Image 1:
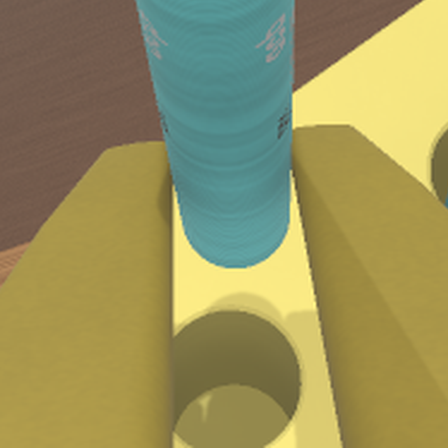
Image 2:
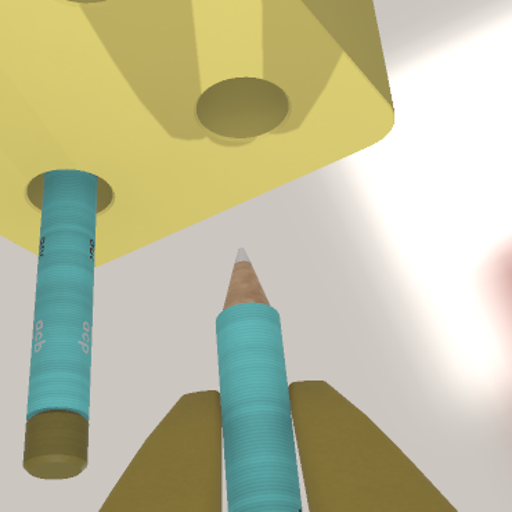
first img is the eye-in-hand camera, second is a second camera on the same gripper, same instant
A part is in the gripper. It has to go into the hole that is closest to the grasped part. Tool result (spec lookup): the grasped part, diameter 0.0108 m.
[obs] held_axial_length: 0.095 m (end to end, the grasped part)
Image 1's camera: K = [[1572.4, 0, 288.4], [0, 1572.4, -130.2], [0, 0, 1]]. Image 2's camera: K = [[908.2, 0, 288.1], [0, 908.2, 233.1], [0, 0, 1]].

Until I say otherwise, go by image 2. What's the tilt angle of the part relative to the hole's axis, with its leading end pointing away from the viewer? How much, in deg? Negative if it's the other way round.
4

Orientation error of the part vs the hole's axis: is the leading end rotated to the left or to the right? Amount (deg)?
1 degree left

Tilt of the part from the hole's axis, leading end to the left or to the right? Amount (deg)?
1 degree left

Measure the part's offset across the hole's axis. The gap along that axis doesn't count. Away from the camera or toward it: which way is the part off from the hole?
away
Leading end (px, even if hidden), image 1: (239, 251)
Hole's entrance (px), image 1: (229, 380)
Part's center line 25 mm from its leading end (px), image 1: (233, 184)
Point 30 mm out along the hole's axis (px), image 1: (224, 306)
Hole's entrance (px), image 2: (242, 110)
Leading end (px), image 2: (241, 249)
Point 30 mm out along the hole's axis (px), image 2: (253, 246)
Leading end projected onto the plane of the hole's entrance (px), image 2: (233, 135)
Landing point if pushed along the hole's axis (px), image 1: (241, 321)

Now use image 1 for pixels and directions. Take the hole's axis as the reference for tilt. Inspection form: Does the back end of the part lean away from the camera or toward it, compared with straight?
The back end leans 4° toward the camera.

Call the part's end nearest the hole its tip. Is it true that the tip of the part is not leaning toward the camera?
Yes

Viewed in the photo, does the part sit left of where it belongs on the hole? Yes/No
No

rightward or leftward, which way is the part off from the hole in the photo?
rightward
